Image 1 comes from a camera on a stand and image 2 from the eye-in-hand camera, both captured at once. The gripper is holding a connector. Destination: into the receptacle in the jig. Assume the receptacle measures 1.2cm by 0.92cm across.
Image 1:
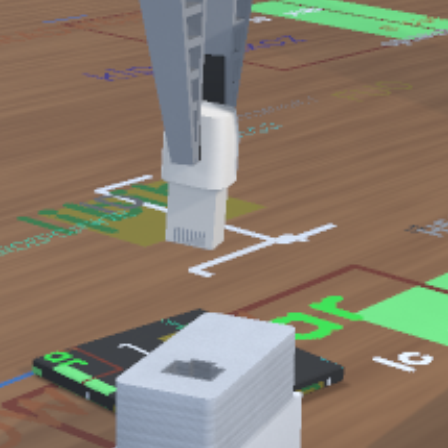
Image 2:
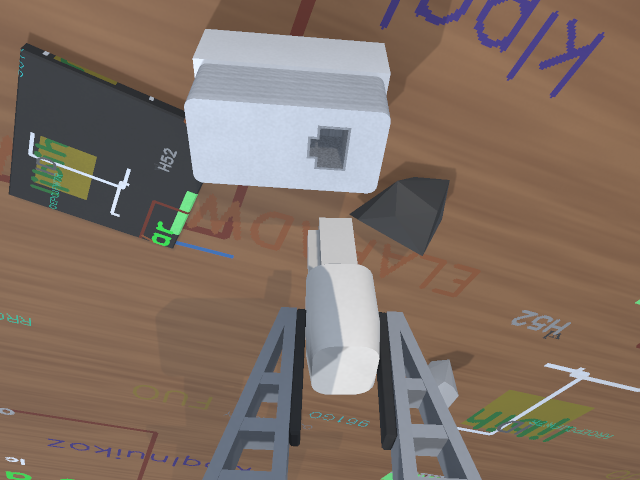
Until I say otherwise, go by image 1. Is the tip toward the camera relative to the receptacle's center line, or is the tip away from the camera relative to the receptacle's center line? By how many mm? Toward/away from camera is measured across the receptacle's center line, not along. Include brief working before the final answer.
Image 1: tip at (194,241), receptacle at (193,370)
Image 2: tip at (333,238), receptacle at (332,149)
Let g be the gap along the axis, d the offset away from image 1's camera, and s the offset to the right in image 1
s ≈ -0.2 mm
In image 1 it looks 29.5 mm out along the axis: 0.92 g + 0.39 d = 29.5
In image 2 it looks 0.0 mm across the axis (right is positive): -0.95 d - 0.32 s = 0.0
Solving: g = 32.0 mm, d = 0.1 mm
Answer: 0.1 mm away
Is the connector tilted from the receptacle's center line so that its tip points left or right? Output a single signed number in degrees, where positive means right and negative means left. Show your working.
Tip at (194,241)
30 mm back along its center line: (203,117)
If it were straight, that would be at (196,114)
The difference has a component of 6.7 px right
At about 4.5 px/mm, that's 6.7 / 4.5 = 1.5 mm
Its rear end leans asin(1.5 / 30) = 3° that way, so its tip points left
Answer: -3
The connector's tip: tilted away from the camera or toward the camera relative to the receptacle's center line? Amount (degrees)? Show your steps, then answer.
If it were straight, the connector would be seen about 72° from end-on
It's seen about 68° from end-on
Its rear end leans 72 - 68 = 4° toward the camera, so its tip points away from the camera
Answer: 4° away
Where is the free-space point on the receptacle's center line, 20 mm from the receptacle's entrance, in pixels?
(194,290)
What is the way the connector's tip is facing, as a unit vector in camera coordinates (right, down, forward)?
[-0.11, 0.95, 0.31]
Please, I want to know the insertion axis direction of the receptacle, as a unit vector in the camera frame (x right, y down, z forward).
[-0.05, 0.97, 0.26]
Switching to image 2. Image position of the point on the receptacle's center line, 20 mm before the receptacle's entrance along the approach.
(333,200)
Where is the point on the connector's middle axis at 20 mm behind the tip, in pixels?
(339,312)
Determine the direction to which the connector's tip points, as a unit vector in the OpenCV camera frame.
[-0.03, -0.66, 0.75]
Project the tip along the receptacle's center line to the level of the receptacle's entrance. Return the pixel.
(332,149)
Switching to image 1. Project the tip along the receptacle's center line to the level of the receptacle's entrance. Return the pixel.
(192,370)
